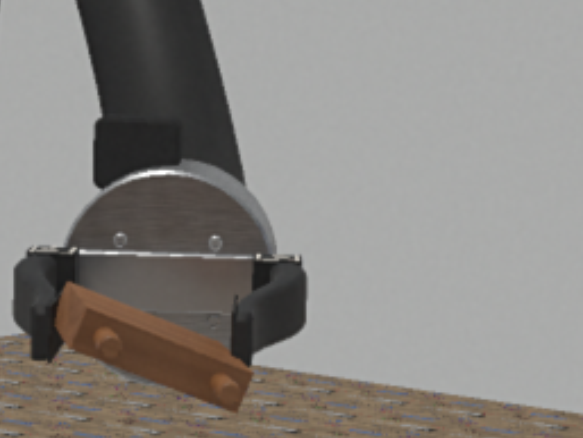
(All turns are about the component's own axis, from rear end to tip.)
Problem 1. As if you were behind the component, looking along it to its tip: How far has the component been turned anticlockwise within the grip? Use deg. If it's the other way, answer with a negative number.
21.3
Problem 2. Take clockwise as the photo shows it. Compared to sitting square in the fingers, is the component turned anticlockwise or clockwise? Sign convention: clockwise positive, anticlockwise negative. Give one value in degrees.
21.3
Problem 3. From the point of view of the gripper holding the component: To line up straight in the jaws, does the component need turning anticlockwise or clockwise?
clockwise
